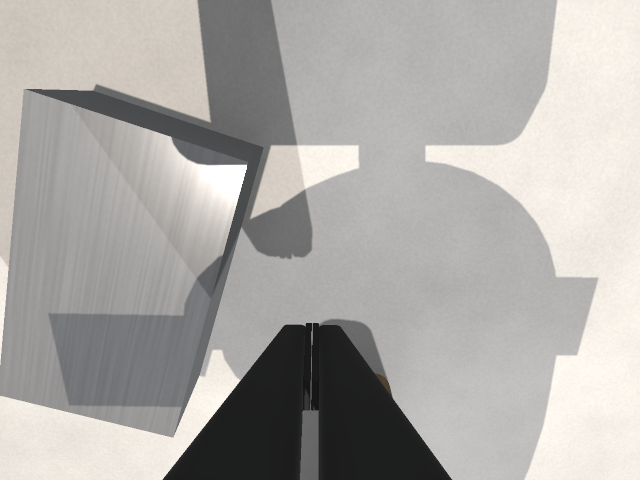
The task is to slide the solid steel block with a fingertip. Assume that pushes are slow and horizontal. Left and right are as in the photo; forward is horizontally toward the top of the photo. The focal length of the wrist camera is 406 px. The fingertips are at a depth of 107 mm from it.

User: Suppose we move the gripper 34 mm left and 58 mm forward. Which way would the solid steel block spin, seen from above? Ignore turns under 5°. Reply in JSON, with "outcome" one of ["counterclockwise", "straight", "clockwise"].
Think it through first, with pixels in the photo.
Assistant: The push goes from (312, 336) to (152, 103).
In the photo, it goes mostly up.
The center of mass is at (134, 268).
The push's line passes right of the center of mass.
Pushing up, right of the center of mass, turns it counterclockwise.
Answer: {"outcome": "counterclockwise"}

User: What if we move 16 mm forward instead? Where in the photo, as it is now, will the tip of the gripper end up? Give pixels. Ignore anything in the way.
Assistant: (311, 282)

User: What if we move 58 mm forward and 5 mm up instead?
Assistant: (309, 102)

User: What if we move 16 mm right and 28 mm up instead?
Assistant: (389, 413)
